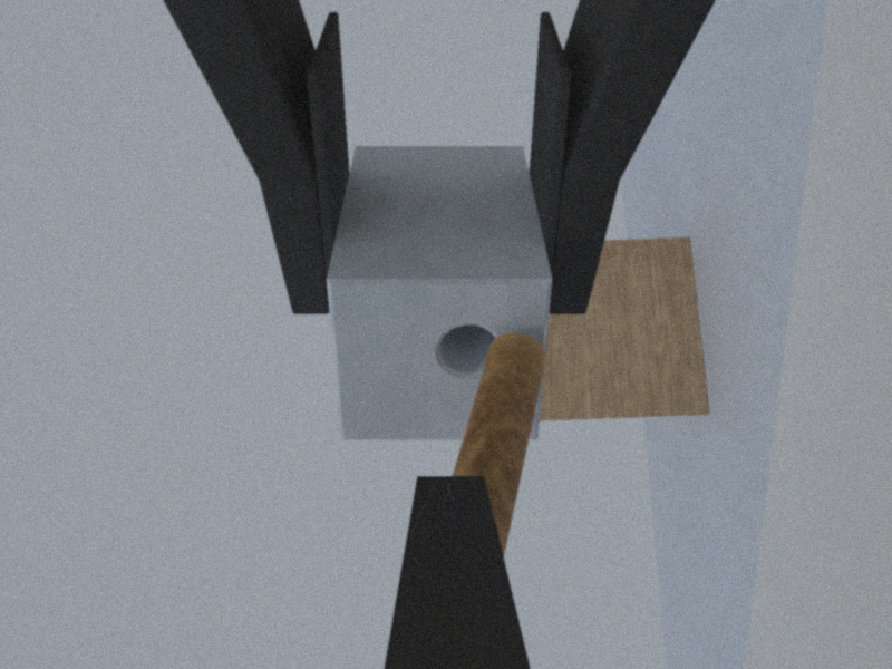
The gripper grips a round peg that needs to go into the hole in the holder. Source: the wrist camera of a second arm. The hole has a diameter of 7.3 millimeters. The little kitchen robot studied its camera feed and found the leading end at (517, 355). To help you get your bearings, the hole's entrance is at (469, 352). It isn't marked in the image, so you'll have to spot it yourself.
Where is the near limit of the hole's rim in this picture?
(466, 327)
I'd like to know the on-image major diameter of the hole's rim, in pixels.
59
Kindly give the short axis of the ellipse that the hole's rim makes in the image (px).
48
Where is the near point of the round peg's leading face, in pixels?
(515, 332)
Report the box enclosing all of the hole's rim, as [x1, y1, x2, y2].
[439, 327, 498, 375]
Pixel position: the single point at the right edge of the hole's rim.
(498, 349)
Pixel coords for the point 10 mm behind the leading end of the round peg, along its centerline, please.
(502, 412)
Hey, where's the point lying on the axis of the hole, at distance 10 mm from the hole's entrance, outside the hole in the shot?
(471, 403)
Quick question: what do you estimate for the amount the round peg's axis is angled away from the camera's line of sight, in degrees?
42
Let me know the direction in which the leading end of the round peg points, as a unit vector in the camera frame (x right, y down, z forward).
[0.23, -0.63, 0.74]
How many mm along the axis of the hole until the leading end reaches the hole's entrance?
1.0 mm
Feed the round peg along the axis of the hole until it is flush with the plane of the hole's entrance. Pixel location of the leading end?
(516, 350)
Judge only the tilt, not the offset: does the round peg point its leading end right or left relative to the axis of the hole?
right
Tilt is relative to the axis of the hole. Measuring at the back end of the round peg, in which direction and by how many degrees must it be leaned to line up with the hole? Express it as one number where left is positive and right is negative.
-14°
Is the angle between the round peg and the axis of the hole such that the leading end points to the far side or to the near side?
near side
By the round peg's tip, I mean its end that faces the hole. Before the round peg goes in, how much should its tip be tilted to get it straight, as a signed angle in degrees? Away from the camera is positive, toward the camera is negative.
+5°
